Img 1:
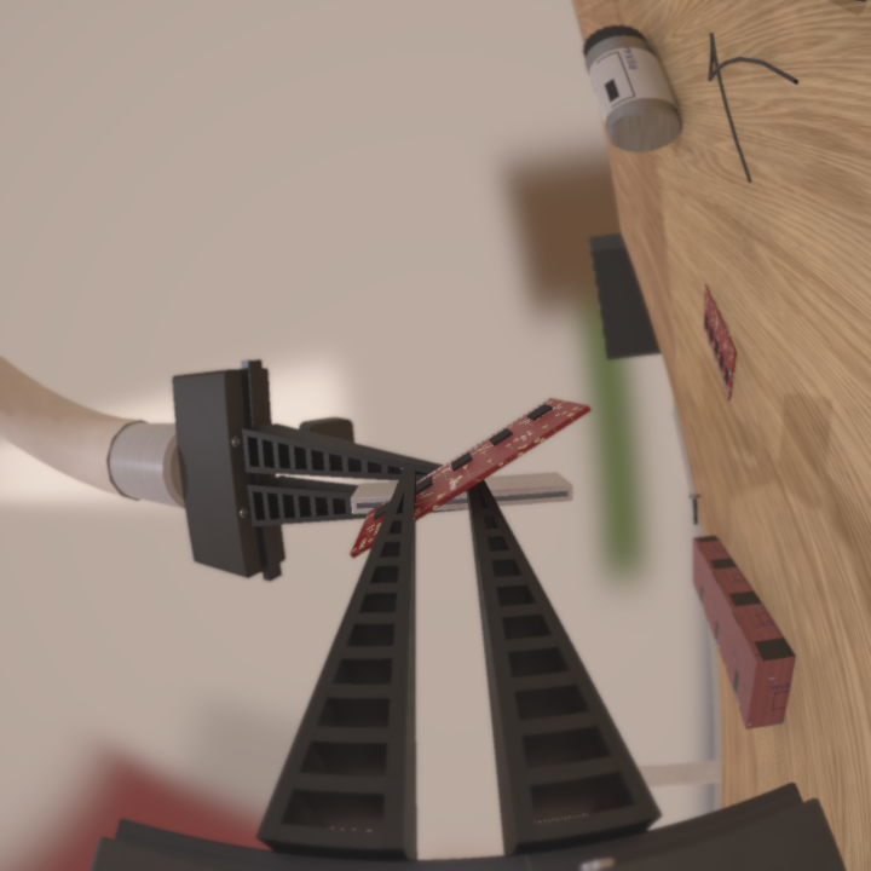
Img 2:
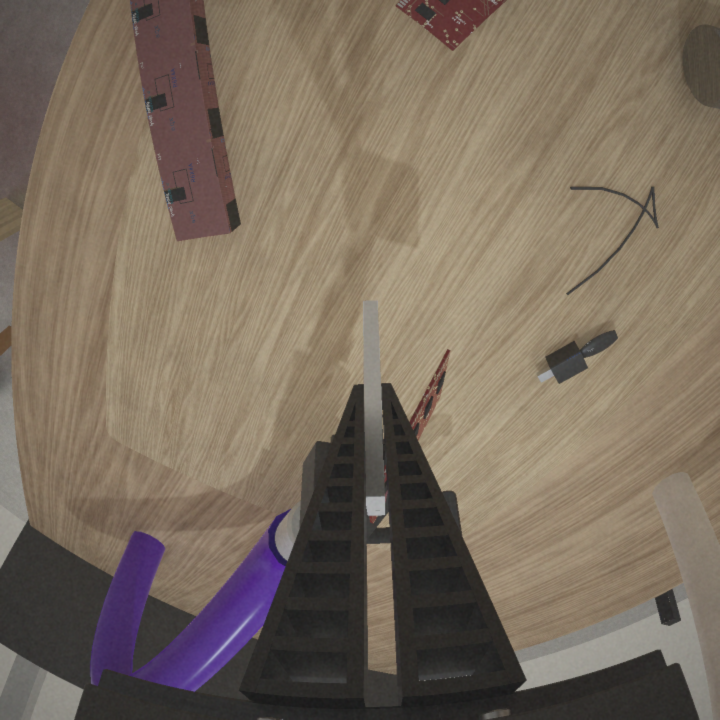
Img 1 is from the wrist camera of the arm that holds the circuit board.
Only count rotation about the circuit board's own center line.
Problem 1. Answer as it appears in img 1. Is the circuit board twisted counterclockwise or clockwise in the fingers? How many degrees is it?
counterclockwise, 29 degrees
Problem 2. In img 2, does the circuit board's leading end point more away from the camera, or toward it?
toward
